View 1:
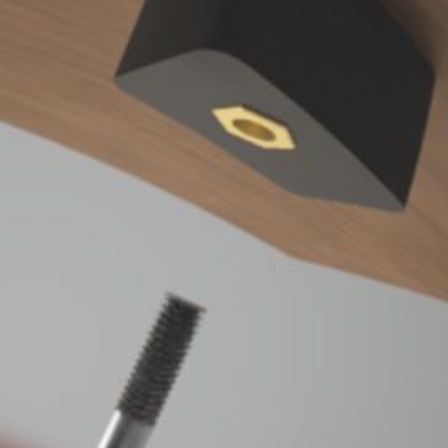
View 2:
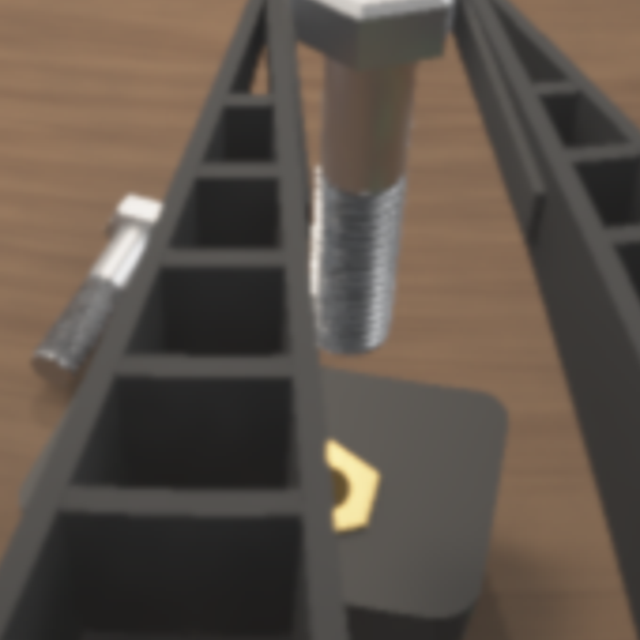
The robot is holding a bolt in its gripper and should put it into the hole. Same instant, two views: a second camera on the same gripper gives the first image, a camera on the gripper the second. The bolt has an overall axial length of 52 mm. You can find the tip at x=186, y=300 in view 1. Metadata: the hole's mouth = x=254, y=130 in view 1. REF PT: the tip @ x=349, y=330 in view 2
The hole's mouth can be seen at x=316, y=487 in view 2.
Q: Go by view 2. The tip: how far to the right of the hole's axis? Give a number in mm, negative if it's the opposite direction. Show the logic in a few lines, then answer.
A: Tip at x=349, y=330, hole at x=316, y=487
Gap along the axis ≈ 41.0 mm
Pushed straight in, it lands at x=330, y=507
Its miss has a component of 16.3 px right
Scale that way ≈ 6.81 px/mm
Offset = 16.3 / 6.81 = 2.4 mm
So: 2.4
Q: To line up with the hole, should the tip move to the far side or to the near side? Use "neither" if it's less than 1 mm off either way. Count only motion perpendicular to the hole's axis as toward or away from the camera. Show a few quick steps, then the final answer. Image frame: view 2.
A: View 2: tip at x=349, y=330, hole at x=316, y=487
View 1: tip at x=186, y=300, hole at x=254, y=130
Let g be the gap along the axis, d the offset away from view 2's camera, and s the offset to the right in view 2
s ≈ 2.4 mm
In view 2 it looks 20.5 mm out along the axis: 0.57 g + 0.82 d - 0.01 s = 20.5
In view 1 it looks 37.1 mm out along the axis: 0.94 g + 0.3 d - 0.16 s = 37.1
Solving: g = 41.0 mm, d = -3.5 mm
So: far side
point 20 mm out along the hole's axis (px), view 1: x=224, y=211
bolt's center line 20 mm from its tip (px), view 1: x=148, y=387
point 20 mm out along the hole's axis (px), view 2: x=323, y=409
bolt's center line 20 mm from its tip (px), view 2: x=359, y=213
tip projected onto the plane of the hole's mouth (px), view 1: x=254, y=123
